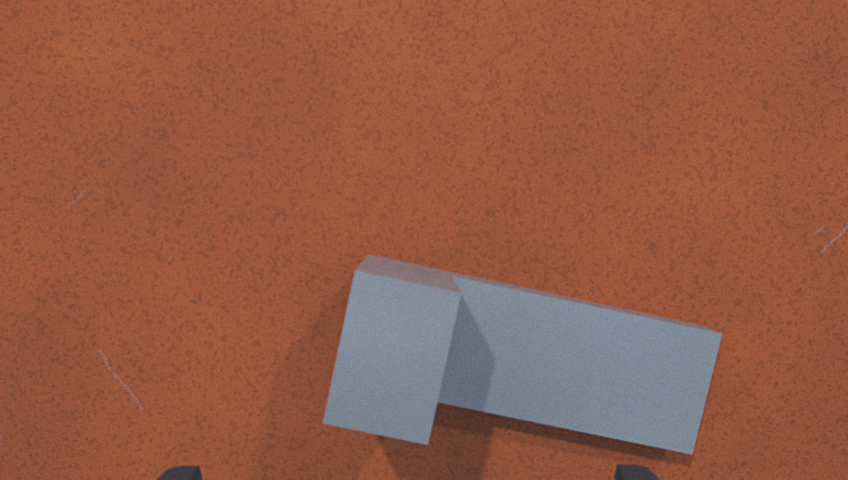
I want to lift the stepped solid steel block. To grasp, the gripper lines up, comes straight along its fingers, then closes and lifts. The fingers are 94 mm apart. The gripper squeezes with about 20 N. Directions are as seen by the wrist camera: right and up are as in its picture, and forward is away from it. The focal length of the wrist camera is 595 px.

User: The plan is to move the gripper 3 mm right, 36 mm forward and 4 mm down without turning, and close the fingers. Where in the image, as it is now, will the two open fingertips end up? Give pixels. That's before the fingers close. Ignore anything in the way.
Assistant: (258, 437) and (584, 436)

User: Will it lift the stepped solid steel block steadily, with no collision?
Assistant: No

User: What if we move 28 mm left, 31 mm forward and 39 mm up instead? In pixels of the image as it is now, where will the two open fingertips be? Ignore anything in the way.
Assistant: (141, 289) and (479, 290)

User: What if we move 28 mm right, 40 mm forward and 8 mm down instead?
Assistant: (346, 446) and (665, 445)

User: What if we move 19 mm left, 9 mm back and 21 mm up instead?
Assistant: (92, 390) and (537, 390)

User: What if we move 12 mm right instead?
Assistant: (254, 472) and (668, 470)
